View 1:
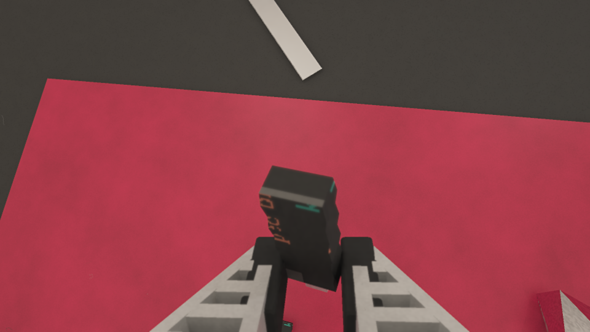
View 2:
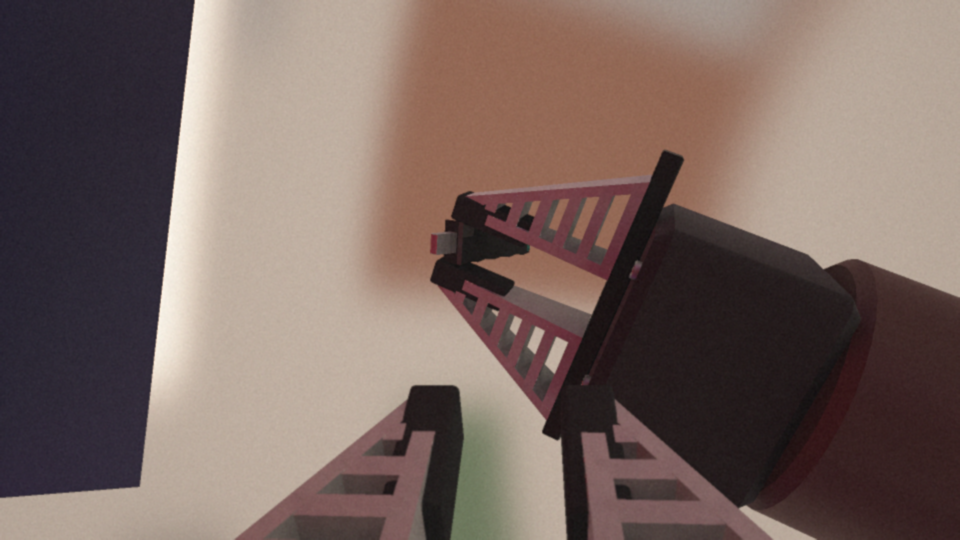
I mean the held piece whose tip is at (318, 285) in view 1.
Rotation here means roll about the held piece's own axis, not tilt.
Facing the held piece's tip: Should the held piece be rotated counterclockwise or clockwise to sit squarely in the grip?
Clockwise
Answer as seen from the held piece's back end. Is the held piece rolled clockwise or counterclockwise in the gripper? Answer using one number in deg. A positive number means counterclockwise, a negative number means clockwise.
-17
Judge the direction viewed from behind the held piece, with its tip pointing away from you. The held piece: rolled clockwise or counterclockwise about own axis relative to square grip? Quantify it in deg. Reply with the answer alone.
Clockwise, 17°
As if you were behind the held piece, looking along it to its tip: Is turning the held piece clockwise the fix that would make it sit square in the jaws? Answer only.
No
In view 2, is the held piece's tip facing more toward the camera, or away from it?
Toward
